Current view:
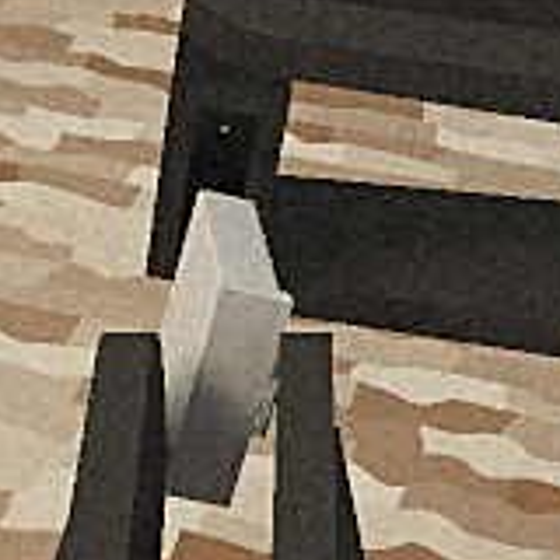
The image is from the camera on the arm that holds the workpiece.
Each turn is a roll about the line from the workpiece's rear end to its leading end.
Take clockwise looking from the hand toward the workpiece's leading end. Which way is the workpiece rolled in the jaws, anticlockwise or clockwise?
Clockwise

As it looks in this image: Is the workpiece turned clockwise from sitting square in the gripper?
Yes

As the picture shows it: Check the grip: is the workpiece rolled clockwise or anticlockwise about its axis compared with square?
Clockwise
